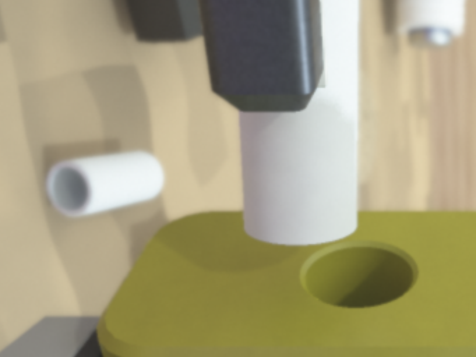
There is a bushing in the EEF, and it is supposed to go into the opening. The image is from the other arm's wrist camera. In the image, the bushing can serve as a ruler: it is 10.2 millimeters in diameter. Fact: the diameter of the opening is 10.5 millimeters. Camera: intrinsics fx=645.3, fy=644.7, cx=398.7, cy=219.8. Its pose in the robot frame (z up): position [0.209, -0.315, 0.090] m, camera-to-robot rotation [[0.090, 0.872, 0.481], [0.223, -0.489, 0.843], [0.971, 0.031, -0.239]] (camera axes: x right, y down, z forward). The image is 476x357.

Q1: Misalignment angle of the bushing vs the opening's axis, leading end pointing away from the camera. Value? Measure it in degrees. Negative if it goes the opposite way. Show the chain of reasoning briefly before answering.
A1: If it were straight, the bushing would be seen about 60° from end-on
It's seen about 71° from end-on
Its back end leans 71 - 60 = 11° away from the camera, so its leading end points toward the camera
Answer: -11
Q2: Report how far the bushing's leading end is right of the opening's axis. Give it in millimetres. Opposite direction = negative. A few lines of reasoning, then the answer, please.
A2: Leading end at [301, 225], opening at [359, 271]
Gap along the axis ≈ 5.5 mm
Pushed straight in, it lands at [305, 274]
Its miss has a component of 54.0 px left
Scale that way ≈ 10.44 px/mm
Offset = 54.0 / 10.44 = 5.2 mm
Answer: -5.2
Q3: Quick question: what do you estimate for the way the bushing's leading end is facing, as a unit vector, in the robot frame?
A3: [0.98, -0.20, -0.07]
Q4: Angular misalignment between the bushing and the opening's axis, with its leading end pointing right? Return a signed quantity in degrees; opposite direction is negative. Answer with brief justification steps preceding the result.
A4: Leading end at [301, 225]
10 mm back along its center line: [298, 116]
If it were straight, that would be at [292, 122]
The difference has a component of 6.1 px right
At about 11.83 px/mm, that's 6.1 / 11.83 = 0.5 mm
Its back end leans asin(0.5 / 10) = 3° that way, so its leading end points left
Answer: -3
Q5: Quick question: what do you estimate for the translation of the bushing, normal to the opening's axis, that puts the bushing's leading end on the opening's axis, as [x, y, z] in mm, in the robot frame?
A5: [0.5, 1.6, 4.9]
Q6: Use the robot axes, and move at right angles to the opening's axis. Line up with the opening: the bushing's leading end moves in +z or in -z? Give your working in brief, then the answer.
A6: Move right ≈ 5.2 mm, along [0.09, 0.34, 0.94]
Move away from the camera ≈ -0.2 mm, along [-0.03, 0.94, -0.34]
z: 5.2 × 0.94 + -0.2 × -0.34 = 5.0 mm
Answer: +z
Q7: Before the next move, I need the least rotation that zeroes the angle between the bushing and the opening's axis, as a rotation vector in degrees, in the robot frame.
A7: [1, 1, 12]
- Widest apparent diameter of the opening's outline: 109 px
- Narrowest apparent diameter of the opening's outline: 62 px
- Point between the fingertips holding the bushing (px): [293, 63]
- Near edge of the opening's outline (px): [363, 304]
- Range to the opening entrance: 6.3 cm
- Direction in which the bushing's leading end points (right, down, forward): [-0.03, 0.95, 0.32]
